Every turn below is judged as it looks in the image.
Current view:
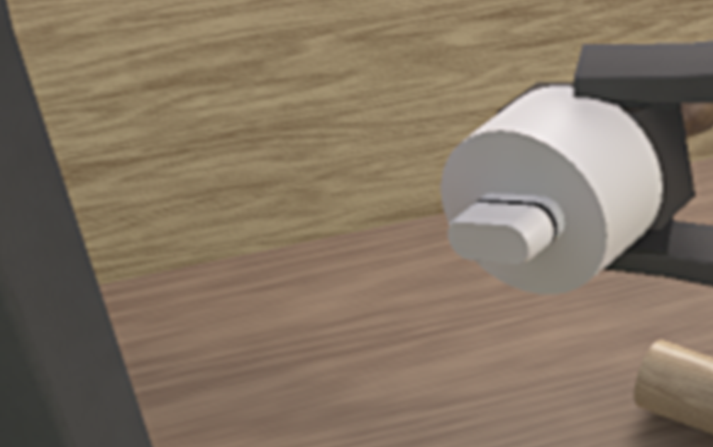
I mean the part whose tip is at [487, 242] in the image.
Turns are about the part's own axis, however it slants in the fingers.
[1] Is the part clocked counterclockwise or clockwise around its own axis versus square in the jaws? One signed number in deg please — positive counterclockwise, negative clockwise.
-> 14.9
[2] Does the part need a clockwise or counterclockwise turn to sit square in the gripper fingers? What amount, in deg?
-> clockwise, 14.9°
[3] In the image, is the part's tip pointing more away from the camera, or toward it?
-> toward
